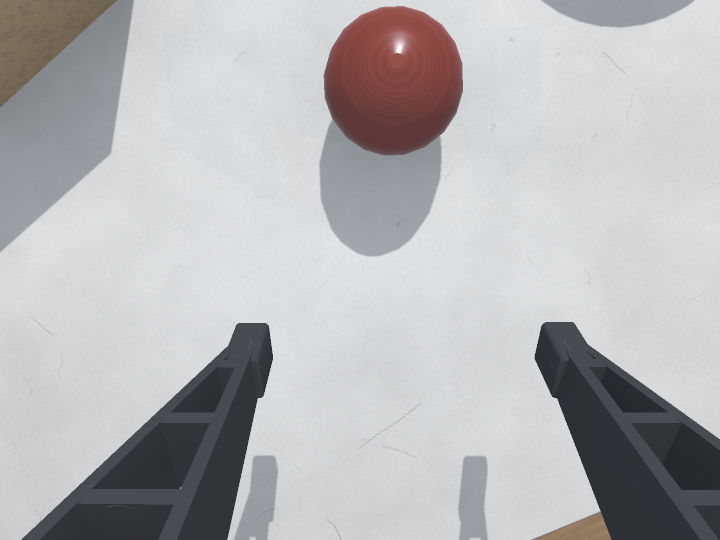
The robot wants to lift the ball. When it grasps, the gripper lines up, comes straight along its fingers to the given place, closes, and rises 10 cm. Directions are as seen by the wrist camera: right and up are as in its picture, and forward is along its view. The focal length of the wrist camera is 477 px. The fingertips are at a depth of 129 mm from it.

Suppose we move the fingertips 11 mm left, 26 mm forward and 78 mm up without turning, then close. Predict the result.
It's held firmly, and lifts cleanly.

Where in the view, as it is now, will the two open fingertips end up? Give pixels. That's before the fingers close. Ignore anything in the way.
(253, 89) and (474, 87)

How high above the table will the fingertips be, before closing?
22 mm
